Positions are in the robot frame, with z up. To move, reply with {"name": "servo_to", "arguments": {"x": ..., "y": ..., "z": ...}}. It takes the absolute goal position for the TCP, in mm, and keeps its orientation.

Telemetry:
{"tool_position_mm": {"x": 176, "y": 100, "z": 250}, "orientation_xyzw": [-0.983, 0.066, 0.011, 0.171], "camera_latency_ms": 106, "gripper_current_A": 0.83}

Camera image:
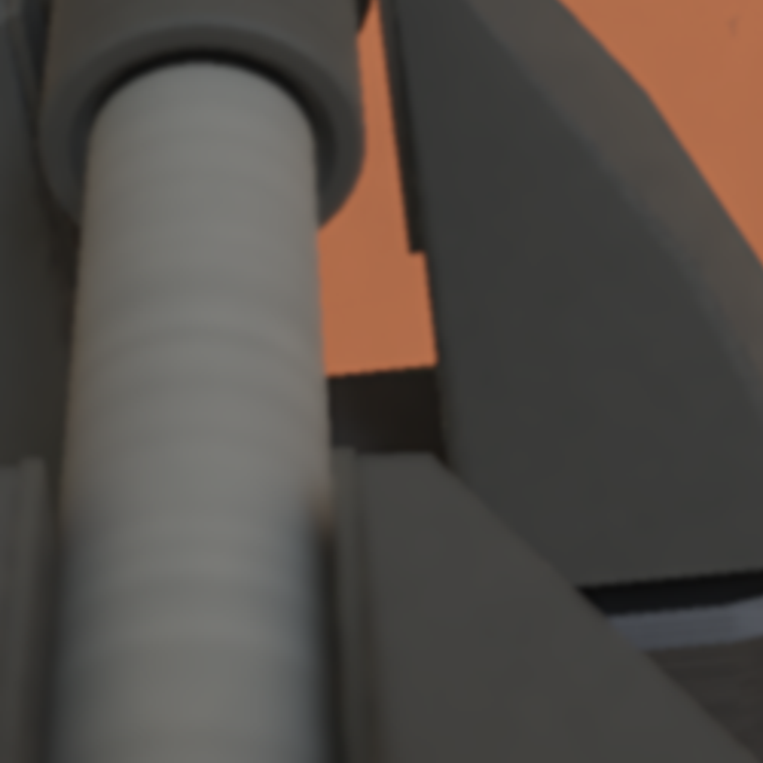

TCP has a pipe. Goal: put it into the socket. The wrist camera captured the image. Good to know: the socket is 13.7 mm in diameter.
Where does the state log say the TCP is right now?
{"x": 176, "y": 100, "z": 250}

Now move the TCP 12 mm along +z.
{"name": "servo_to", "arguments": {"x": 176, "y": 100, "z": 262}}

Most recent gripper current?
0.83 A
